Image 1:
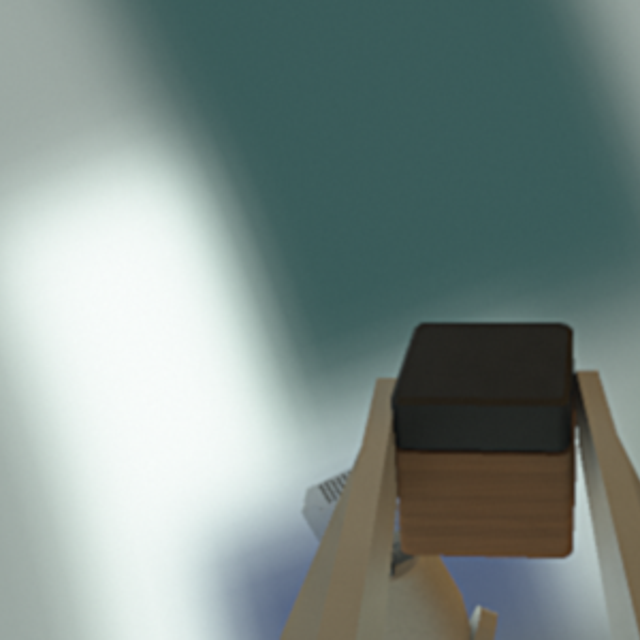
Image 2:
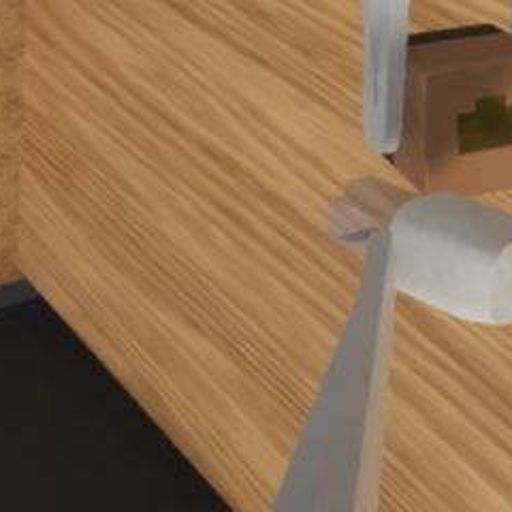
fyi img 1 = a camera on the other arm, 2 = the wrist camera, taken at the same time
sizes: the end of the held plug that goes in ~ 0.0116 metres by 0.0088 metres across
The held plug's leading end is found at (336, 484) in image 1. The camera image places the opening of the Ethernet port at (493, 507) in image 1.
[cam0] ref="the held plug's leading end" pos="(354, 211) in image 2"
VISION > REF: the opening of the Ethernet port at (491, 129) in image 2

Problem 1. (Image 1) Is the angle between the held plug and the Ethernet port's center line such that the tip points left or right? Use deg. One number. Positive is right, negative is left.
-23
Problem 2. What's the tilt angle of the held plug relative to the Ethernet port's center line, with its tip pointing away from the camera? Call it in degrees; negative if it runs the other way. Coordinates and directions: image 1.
4
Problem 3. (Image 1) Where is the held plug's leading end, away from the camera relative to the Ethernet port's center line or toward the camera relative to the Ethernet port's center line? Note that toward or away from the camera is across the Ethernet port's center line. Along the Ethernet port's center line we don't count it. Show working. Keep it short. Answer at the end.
Image 1: tip at (336, 484), Ethernet port at (493, 507)
Image 2: tip at (354, 211), Ethernet port at (491, 129)
Let g be the gap along the axis, d the offset away from image 1's camera, and s the offset to the right in image 1
s ≈ -22.9 mm
In image 1 it looks -4.6 mm out along the axis: 0.82 g - 0.57 d - 0.04 s = -4.6
In image 2 it looks 23.2 mm across the axis (down is positive): 0.86 d - 0.51 s = 23.2
Solving: g = 2.6 mm, d = 13.4 mm
Answer: away
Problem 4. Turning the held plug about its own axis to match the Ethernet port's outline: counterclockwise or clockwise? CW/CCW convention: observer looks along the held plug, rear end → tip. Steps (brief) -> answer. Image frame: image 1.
Across its tip, its midline runs from (303, 500) to (370, 468)
Matched to the Ethernet port, that would run from (304, 496) to (369, 471)
So it's rolled about 8° clockwise
Answer: counterclockwise
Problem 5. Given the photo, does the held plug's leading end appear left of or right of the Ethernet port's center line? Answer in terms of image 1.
left
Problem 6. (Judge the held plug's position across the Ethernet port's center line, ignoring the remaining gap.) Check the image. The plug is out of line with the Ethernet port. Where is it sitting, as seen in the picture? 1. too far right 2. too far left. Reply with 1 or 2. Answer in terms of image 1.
2
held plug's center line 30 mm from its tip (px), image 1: (425, 635)
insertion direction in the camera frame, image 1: [-0.04, -0.96, -0.28]
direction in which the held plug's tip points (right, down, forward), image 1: [-0.44, -0.87, -0.22]
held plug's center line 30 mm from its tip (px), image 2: (496, 269)
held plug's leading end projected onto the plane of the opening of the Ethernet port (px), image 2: (349, 205)
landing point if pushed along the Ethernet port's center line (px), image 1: (335, 470)
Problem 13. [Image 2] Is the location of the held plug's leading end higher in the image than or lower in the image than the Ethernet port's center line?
lower
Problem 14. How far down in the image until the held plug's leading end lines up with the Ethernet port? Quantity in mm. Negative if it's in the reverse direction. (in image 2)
-9.4
